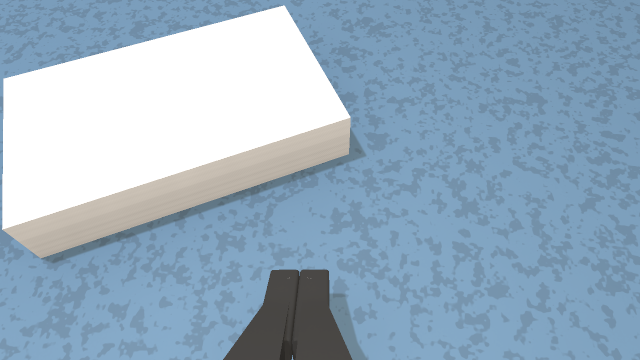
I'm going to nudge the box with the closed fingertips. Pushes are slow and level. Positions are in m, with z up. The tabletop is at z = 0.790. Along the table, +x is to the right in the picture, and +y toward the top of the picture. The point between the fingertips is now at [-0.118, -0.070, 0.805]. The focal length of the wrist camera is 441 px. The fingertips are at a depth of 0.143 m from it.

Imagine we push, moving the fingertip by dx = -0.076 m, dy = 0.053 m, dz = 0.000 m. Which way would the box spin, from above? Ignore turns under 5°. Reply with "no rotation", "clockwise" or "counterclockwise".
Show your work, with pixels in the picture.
The push goes from [300, 279] to [111, 152].
In the picture, it goes mostly left.
The center of mass is at [177, 116]. Projected to the push's height, it's at [175, 111].
The push's line passes below the center of mass.
Pushing left, below the center of mass, turns it clockwise.
Answer: clockwise
